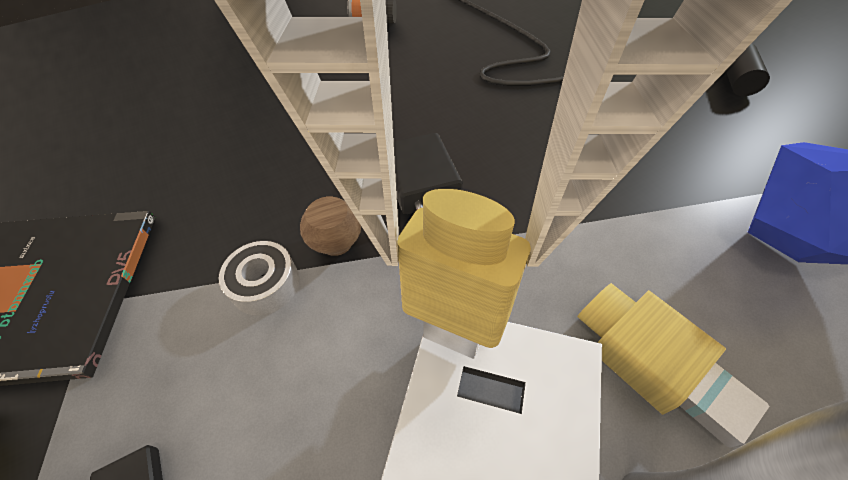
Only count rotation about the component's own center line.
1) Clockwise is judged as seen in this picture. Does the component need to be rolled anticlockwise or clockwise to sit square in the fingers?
anticlockwise
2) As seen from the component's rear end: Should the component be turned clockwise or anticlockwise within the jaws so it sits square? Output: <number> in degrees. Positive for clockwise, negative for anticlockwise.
-25
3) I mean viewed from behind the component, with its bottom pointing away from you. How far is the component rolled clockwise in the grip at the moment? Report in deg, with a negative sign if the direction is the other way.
25
